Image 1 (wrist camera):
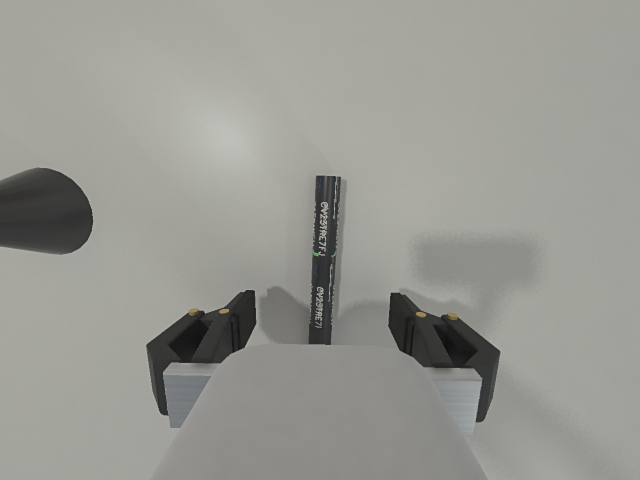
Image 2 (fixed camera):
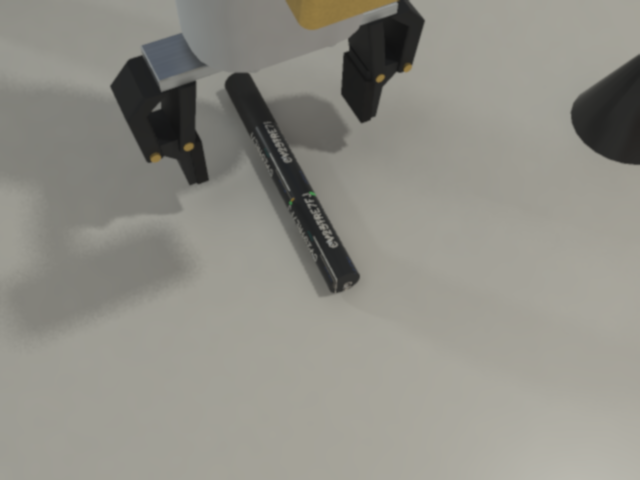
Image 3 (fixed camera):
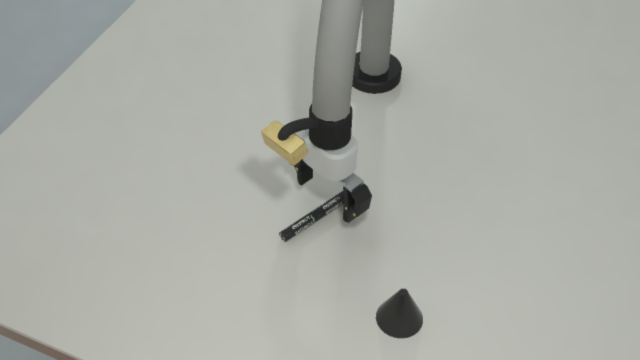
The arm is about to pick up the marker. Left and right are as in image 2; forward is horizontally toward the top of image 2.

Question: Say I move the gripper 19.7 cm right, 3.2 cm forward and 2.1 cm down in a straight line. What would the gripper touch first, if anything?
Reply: The cone
